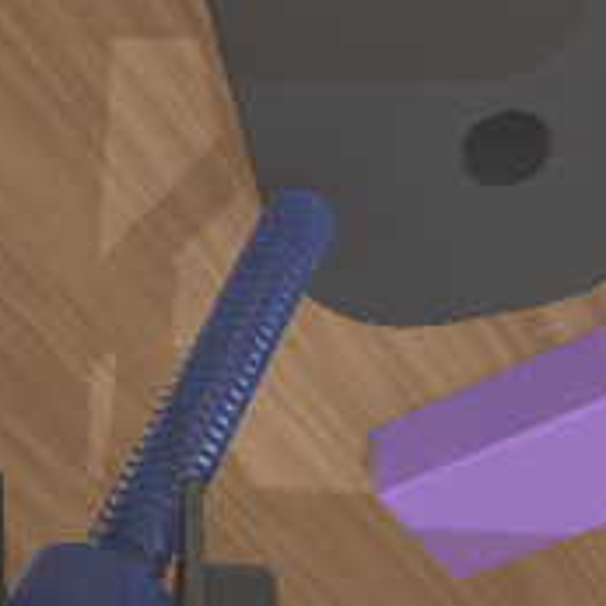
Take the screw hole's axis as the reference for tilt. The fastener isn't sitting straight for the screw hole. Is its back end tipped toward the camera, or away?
Toward
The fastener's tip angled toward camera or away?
away
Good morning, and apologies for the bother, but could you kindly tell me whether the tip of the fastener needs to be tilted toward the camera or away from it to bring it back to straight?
Toward
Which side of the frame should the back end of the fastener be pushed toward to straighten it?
Right
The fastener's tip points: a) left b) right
b
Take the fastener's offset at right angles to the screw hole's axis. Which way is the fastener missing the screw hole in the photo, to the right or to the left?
It's missing it to the left.
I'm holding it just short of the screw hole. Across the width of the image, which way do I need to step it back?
To the right.
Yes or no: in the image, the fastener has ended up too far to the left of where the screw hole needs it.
Yes
